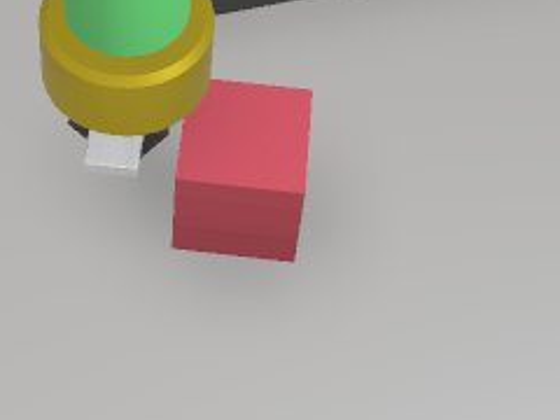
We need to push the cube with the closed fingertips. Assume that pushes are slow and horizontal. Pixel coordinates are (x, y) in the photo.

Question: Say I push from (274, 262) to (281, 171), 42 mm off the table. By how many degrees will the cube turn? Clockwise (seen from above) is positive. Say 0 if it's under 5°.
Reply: -20

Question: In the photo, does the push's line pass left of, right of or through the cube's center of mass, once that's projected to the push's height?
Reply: Right of it

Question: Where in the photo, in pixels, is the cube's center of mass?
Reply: (241, 169)

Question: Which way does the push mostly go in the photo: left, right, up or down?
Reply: up
